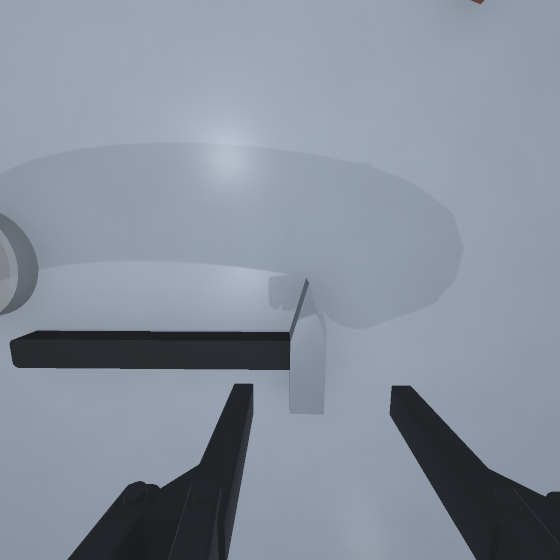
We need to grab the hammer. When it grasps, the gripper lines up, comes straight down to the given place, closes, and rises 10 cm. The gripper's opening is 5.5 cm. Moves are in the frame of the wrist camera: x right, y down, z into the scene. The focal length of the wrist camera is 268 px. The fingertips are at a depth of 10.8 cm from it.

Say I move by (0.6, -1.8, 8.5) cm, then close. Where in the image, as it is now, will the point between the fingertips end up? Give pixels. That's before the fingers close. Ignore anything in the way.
(311, 322)

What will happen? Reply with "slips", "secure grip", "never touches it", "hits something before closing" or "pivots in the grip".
never touches it

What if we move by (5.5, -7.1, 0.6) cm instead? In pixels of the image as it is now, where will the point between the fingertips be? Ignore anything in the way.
(449, 225)

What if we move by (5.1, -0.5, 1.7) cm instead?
(425, 372)
